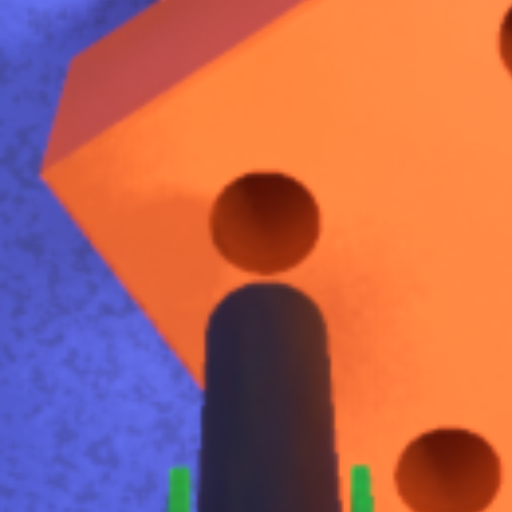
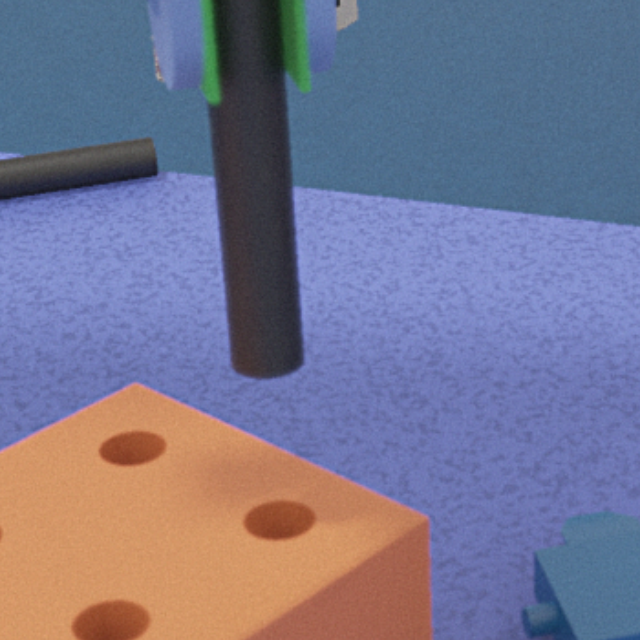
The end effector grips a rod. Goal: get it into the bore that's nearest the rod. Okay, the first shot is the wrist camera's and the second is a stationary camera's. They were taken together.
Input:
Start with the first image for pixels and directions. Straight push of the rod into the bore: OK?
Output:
Yes. It's lined up and straight, so slide it straight in.
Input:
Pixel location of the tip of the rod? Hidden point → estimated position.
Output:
(266, 337)
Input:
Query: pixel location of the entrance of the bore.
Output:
(265, 223)
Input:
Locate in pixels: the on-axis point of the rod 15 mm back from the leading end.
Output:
(268, 429)
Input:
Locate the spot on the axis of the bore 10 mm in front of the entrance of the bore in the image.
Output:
(265, 268)
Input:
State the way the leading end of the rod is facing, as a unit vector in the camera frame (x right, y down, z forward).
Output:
[0.00, -0.33, 0.94]
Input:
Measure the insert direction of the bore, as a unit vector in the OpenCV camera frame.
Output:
[0.01, -0.33, 0.94]
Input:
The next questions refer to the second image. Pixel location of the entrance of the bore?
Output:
(279, 520)
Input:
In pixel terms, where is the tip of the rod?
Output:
(267, 361)
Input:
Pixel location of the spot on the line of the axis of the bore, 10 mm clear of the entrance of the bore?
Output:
(274, 454)
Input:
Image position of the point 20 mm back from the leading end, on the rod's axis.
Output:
(256, 212)
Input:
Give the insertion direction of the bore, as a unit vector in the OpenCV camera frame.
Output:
[0.03, 0.87, 0.50]
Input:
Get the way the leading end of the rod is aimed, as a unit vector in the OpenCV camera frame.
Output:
[0.04, 0.87, 0.49]
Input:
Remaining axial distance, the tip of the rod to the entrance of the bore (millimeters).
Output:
24 mm
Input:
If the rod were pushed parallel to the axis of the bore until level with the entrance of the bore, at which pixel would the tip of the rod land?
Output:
(279, 520)
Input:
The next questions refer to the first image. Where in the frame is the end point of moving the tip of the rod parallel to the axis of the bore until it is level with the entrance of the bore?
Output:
(265, 222)
